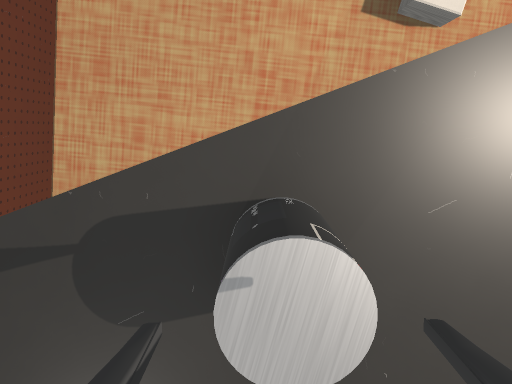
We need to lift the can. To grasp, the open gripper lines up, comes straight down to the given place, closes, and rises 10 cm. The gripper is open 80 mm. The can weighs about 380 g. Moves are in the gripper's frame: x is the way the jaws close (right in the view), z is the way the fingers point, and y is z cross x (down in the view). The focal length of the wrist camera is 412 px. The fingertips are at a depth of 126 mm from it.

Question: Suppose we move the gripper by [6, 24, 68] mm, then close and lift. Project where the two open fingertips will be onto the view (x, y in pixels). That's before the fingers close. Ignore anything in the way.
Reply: [208, 307] and [376, 305]

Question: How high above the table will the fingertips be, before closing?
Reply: 99 mm

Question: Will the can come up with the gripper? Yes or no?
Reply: Yes

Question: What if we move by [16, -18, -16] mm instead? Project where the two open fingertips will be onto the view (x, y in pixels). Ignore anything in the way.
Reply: [204, 291] and [510, 287]

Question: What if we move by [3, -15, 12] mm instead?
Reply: [178, 268] and [421, 265]
